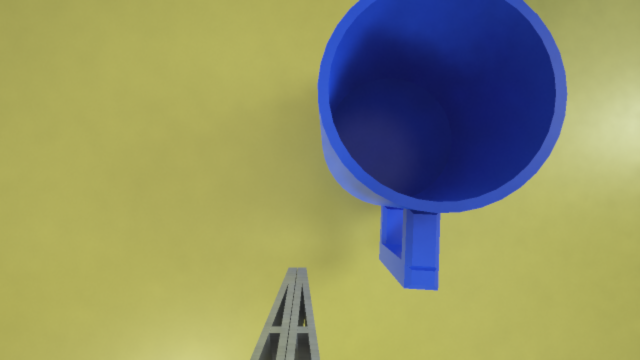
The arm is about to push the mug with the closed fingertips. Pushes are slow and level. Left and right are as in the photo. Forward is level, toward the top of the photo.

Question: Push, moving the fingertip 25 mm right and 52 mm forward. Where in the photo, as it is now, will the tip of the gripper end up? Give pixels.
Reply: (370, 131)

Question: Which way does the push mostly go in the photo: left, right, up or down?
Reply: up

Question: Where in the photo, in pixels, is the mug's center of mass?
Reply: (402, 137)

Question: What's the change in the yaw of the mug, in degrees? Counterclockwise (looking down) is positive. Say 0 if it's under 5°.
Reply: -17

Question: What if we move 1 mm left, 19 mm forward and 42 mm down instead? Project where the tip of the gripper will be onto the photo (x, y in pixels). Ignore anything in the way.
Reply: (304, 218)

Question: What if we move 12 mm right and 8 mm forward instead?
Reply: (333, 260)

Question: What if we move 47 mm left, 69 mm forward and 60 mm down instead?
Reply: (222, 124)

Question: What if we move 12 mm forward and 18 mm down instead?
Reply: (302, 241)
